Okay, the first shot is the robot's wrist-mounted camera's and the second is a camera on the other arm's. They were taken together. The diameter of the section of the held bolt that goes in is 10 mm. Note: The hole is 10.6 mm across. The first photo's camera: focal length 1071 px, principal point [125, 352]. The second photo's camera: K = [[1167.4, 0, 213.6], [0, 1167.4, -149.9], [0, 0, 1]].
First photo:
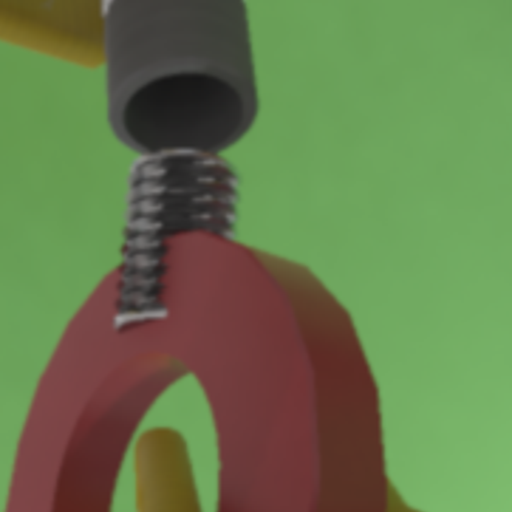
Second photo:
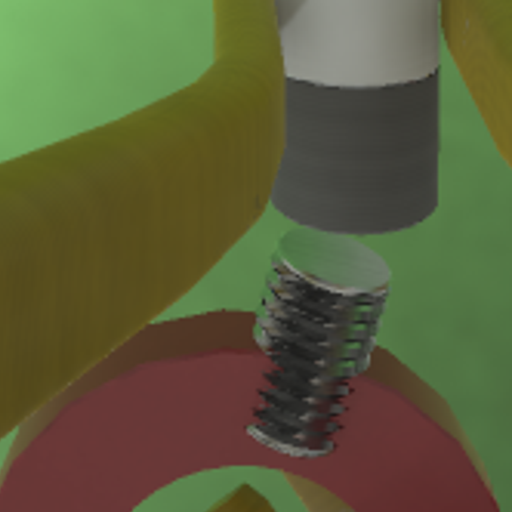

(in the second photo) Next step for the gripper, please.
Tilt the held bolt's tail end 16° right, pivoting on its tip. Move the held bolt 1.4 mm right and 0.6 mm towards the camera. Then push it straight in.
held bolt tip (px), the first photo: [185, 172]
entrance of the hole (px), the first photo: [183, 115]
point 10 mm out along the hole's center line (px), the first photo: [190, 207]
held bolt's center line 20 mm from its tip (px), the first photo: [166, 396]
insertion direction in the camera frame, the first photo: [-0.04, -0.87, 0.49]
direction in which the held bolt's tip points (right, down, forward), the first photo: [0.09, -0.96, 0.27]
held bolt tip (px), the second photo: [335, 256]
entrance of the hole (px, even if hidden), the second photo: [352, 200]
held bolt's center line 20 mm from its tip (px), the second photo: [270, 477]
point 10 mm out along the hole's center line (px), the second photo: [352, 319]
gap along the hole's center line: 5.0 mm
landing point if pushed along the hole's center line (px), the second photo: [335, 196]
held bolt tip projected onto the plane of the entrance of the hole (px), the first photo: [181, 127]
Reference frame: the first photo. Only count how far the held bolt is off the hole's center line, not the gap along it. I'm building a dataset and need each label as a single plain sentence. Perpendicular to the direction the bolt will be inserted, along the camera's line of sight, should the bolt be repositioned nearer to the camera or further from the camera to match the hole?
It should be repositioned nearer to the camera.
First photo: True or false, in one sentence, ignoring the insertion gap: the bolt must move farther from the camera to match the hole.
False, it must not move farther from the camera.
